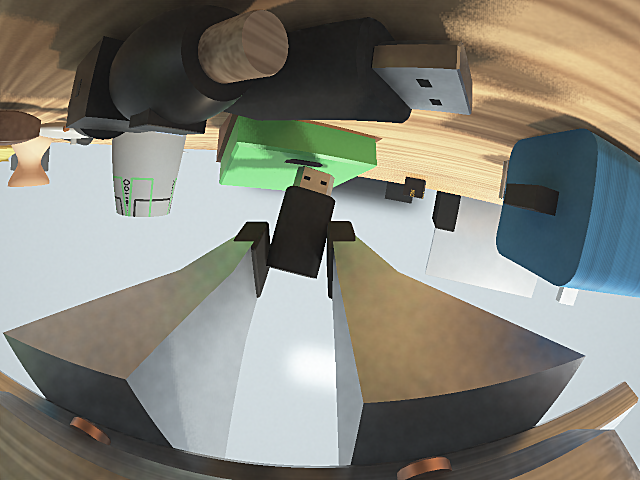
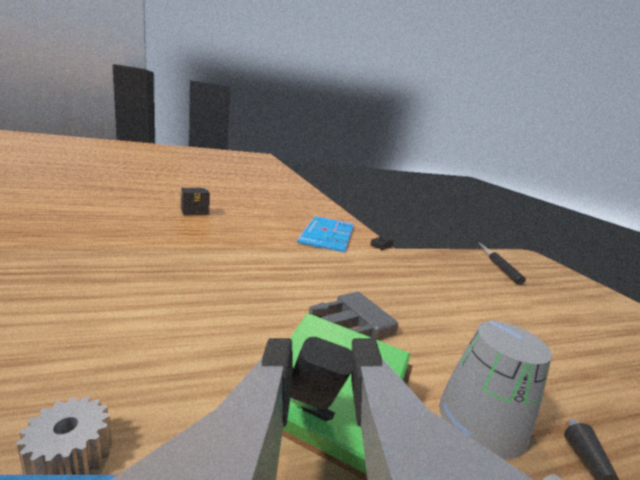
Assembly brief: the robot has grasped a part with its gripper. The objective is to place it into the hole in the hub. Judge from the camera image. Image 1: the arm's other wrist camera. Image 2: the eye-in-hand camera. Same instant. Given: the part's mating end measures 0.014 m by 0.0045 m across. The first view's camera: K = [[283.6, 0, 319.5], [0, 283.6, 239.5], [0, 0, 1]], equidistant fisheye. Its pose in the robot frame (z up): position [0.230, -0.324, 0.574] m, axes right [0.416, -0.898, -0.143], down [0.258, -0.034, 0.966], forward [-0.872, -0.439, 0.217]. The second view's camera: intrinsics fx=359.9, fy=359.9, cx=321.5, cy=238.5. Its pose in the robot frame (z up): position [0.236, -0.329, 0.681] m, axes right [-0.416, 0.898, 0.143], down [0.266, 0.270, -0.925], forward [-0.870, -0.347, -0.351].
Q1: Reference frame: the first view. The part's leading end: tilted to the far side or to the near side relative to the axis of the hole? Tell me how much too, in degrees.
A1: 5.4° to the far side

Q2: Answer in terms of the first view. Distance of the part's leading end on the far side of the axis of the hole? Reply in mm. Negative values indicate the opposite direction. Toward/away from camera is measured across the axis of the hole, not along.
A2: 1.8

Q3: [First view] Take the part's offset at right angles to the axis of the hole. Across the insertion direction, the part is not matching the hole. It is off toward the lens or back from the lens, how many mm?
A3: Back from the lens, 1.8 mm.

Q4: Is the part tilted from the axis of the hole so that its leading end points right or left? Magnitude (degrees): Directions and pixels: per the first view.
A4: 13.6° right

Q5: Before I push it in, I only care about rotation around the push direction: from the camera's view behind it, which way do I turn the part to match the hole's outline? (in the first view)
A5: Clockwise

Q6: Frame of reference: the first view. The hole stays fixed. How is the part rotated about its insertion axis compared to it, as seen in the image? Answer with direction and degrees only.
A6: counterclockwise 12.7 degrees
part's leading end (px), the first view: (316, 172)
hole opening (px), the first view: (304, 162)
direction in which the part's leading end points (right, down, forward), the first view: [0.23, -0.96, 0.17]
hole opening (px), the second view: (316, 410)
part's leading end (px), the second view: (305, 401)
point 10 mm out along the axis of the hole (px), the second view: (316, 396)
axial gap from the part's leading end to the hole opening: 2.9 mm
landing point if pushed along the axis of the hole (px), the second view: (305, 405)
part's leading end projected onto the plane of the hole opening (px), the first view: (316, 164)

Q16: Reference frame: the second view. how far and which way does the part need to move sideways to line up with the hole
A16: 4.2 mm right

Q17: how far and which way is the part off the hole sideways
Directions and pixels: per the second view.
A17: 4.2 mm left
